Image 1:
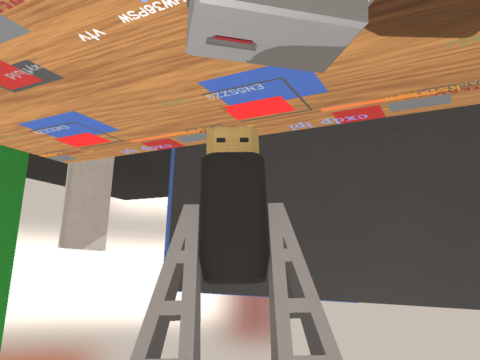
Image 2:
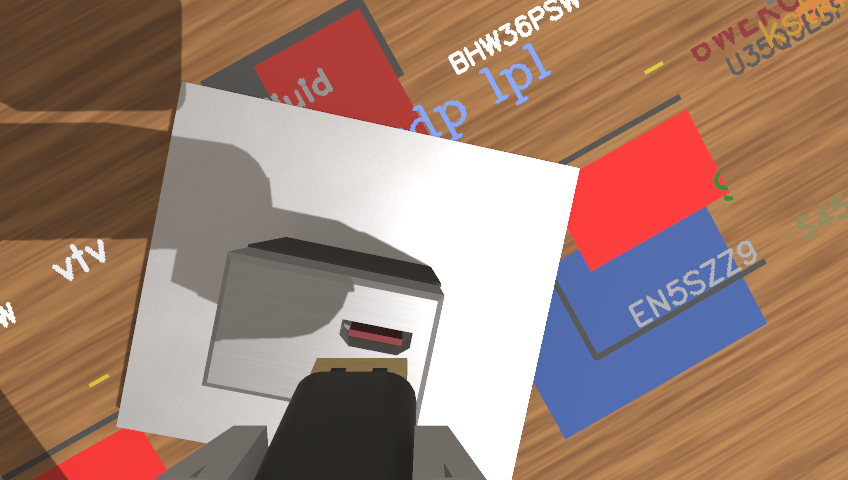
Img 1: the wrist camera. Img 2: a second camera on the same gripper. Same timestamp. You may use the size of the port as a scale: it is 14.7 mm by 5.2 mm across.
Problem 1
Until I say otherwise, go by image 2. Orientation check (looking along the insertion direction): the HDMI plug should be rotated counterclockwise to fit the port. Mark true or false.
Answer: False
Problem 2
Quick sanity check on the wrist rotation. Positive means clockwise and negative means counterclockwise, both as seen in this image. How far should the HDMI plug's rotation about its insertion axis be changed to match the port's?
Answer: 12°
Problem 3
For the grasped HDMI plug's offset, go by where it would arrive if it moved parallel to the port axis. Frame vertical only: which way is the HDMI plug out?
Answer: Toward the top
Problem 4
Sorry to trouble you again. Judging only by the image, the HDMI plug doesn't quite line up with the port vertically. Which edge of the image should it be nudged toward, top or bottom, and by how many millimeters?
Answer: Bottom, 1.0 mm
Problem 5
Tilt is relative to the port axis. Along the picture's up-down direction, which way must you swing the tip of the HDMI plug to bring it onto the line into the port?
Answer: Downward
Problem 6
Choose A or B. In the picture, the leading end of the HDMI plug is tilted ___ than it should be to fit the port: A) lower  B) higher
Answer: B
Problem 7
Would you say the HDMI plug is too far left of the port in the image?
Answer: Yes
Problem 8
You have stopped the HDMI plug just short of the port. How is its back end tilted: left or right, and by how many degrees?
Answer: Left, 3°
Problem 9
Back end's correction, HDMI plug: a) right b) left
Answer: a
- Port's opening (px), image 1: (232, 42)
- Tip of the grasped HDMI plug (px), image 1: (232, 130)
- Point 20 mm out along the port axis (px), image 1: (230, 109)
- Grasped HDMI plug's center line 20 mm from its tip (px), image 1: (233, 199)
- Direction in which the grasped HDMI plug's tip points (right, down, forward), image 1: [-0.02, -0.92, 0.40]
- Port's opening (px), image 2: (375, 338)
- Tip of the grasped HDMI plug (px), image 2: (362, 370)
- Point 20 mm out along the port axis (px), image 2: (369, 366)
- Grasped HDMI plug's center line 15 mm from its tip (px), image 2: (349, 425)
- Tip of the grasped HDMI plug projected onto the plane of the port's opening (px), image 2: (371, 333)
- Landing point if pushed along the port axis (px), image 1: (235, 44)
